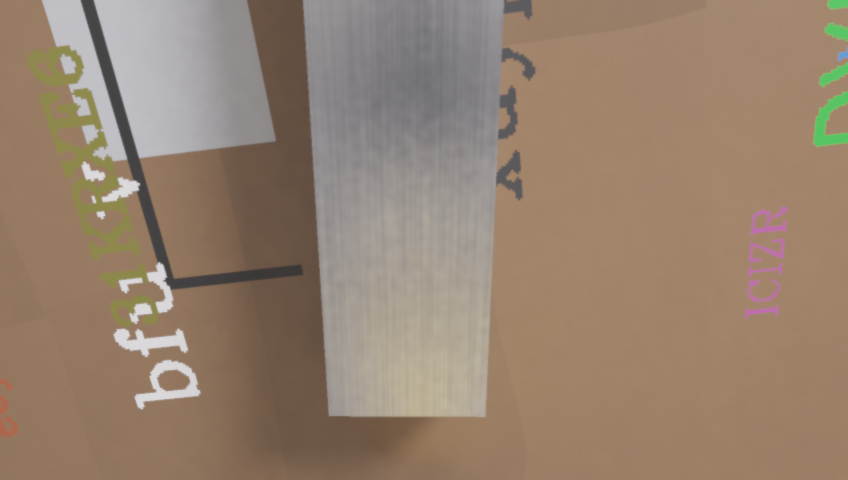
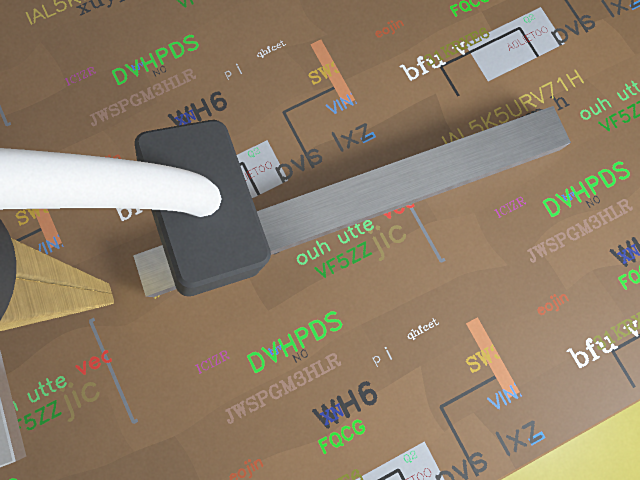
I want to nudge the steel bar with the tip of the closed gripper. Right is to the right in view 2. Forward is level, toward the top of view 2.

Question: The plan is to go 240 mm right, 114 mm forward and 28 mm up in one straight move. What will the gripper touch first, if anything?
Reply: The steel bar
